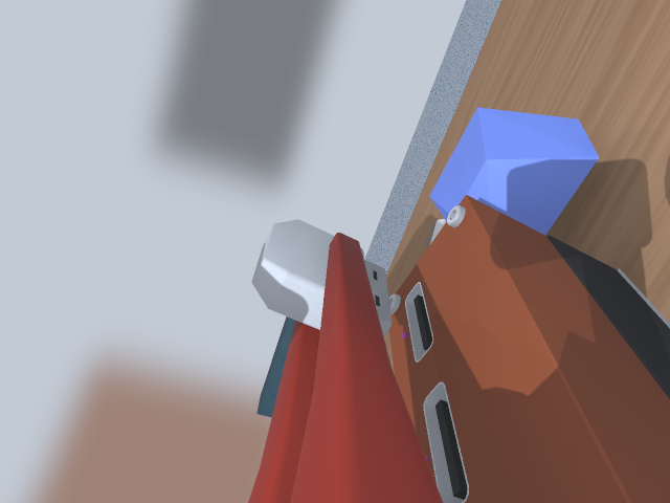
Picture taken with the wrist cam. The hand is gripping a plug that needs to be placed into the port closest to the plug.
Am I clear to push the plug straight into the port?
Yes. It's lined up and straight, so push it straight in.

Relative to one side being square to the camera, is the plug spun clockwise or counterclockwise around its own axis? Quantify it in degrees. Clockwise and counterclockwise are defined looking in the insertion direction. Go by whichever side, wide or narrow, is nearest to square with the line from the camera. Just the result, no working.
31.8° clockwise
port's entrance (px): [418, 319]
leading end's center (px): [382, 303]
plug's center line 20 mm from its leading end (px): [317, 275]
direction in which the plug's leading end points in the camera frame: [0.89, 0.40, 0.21]
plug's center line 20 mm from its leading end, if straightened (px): [317, 275]
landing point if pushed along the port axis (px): [418, 318]
